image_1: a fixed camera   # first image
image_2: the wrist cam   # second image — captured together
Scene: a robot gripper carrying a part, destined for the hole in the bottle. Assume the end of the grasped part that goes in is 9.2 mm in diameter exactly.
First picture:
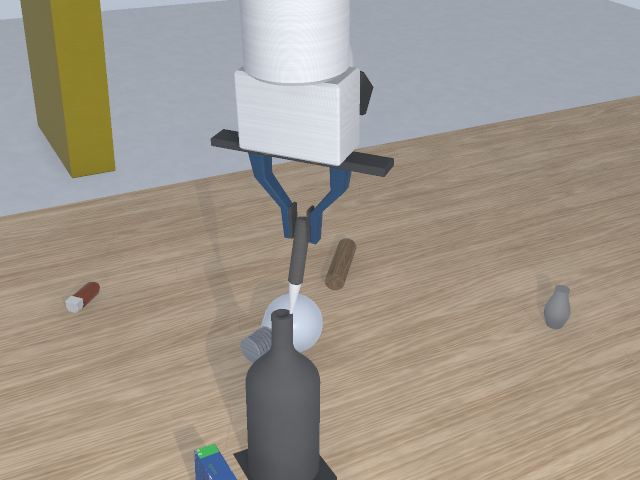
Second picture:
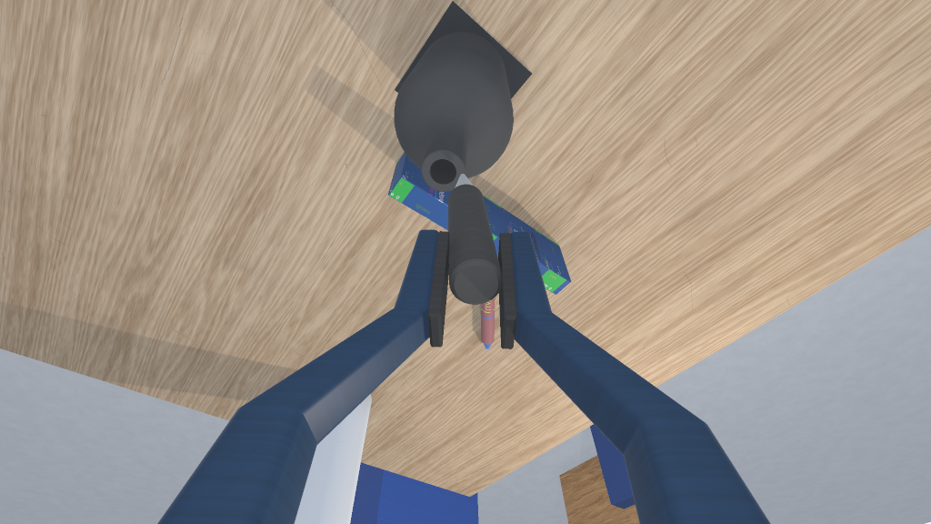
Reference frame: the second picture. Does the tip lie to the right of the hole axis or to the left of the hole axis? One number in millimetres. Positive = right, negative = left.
7.2
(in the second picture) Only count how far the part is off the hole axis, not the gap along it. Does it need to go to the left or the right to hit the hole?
left
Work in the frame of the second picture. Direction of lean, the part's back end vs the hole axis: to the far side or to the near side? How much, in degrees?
near side, 8 degrees
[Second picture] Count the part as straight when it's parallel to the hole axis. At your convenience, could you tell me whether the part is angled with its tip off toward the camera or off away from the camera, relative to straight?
Away
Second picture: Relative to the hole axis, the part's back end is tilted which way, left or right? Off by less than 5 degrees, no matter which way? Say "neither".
neither
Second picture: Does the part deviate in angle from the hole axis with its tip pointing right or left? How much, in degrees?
left, 3 degrees
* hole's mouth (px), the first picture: (282, 314)
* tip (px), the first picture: (290, 313)
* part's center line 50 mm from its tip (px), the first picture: (299, 250)
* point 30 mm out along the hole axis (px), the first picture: (281, 278)
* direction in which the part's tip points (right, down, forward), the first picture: [-0.14, 0.92, 0.37]
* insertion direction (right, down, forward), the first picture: [-0.01, 0.90, 0.45]
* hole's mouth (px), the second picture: (443, 171)
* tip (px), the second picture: (462, 176)
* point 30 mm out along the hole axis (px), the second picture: (434, 211)
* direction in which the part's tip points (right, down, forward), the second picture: [-0.04, -0.47, 0.88]
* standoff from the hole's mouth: 2.8 mm
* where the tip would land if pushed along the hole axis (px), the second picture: (463, 173)
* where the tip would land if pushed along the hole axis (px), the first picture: (290, 316)
